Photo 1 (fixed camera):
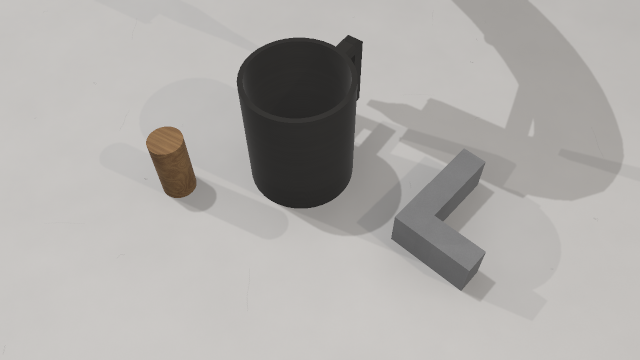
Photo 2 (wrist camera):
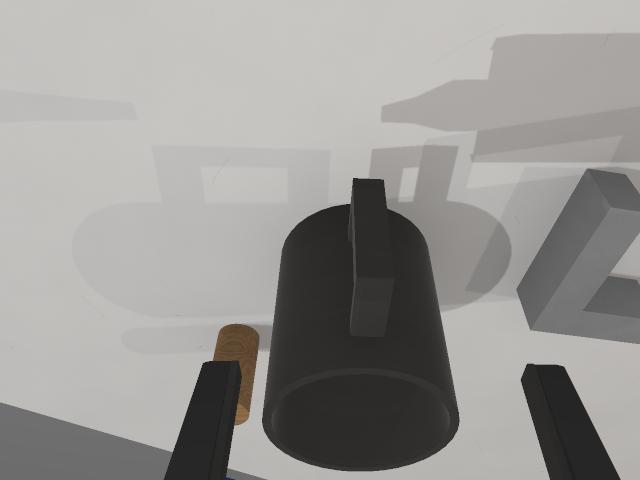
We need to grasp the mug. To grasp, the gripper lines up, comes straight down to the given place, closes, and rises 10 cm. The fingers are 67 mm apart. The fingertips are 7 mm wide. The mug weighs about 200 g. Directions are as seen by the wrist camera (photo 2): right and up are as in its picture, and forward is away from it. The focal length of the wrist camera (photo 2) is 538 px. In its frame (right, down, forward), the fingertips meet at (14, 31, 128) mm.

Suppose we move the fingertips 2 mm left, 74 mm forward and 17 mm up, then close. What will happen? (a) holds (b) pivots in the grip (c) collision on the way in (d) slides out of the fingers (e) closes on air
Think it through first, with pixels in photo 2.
Open fingertips: (264, 275) and (443, 276)
Their height above the table: 49 mm
Way in: clear.
The fingers overlap it by 27 mm from their tips.
Width at the pads: 11 mm
Once gripped, the pads press on it head-on.
Weight: about 200 g
Center of mass: (357, 312), 33 mm horizontally from the middle of where it's gripped
The pads can hold that.
Answer: a

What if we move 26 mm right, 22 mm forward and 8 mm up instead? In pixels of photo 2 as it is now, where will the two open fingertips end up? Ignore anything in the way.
(345, 322) and (587, 324)

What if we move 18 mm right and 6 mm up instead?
(315, 343) and (598, 345)

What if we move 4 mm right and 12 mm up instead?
(256, 316) and (539, 318)

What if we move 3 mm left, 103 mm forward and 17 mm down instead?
(268, 350) and (425, 352)

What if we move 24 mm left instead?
(140, 367) and (420, 370)

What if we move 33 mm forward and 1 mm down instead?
(256, 344) and (481, 346)

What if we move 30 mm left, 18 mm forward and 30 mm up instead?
(140, 243) and (386, 243)
